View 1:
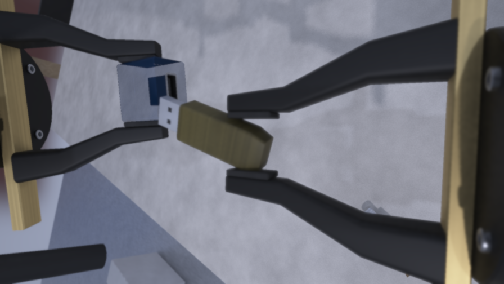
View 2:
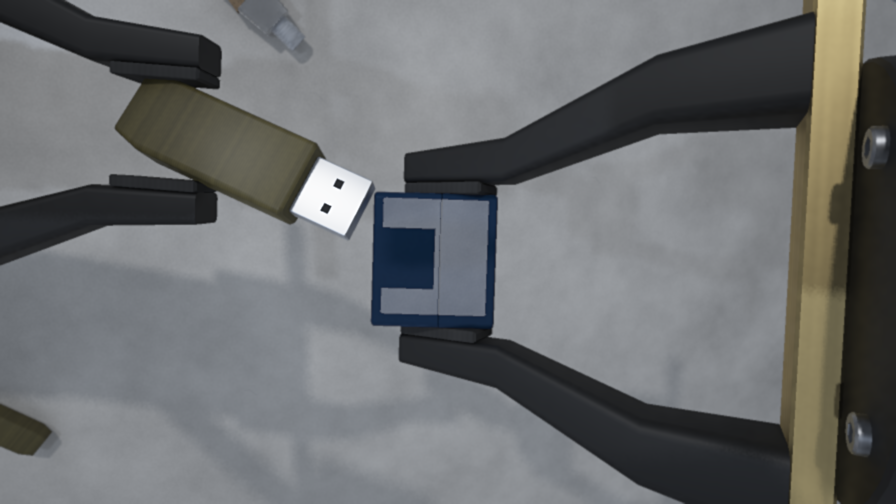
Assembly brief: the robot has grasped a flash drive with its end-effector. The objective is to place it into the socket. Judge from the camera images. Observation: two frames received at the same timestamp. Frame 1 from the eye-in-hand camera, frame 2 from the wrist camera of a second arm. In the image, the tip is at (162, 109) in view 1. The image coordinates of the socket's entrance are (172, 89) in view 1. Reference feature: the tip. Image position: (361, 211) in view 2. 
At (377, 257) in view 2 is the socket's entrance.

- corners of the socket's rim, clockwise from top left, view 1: (166, 74), (175, 75), (177, 103), (169, 103)
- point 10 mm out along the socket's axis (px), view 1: (189, 87)
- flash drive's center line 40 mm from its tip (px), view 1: (245, 145)
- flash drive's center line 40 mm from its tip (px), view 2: (179, 128)
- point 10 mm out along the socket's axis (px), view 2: (330, 255)
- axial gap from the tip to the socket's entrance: 2.4 mm
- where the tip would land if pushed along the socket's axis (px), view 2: (373, 212)
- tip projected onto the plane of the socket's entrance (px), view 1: (158, 110)
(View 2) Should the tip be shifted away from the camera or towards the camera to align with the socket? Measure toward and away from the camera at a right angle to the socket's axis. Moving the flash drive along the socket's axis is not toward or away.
away
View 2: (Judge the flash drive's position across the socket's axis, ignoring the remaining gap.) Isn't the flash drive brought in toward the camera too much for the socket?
Yes
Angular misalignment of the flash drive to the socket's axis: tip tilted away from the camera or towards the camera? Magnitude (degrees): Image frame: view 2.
towards, 6 degrees
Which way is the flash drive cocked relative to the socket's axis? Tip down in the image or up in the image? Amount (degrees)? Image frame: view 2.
down, 23 degrees
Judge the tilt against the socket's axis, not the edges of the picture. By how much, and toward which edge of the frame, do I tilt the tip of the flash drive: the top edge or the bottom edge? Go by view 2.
23° toward the top edge
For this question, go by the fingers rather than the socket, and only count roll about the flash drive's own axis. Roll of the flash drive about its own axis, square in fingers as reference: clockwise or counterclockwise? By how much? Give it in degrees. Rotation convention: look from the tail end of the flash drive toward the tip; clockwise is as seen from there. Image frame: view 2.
counterclockwise, 18 degrees
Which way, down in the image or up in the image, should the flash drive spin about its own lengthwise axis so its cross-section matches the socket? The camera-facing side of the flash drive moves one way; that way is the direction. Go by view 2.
down
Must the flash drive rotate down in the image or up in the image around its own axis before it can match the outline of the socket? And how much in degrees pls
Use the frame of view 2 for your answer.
down, 12 degrees
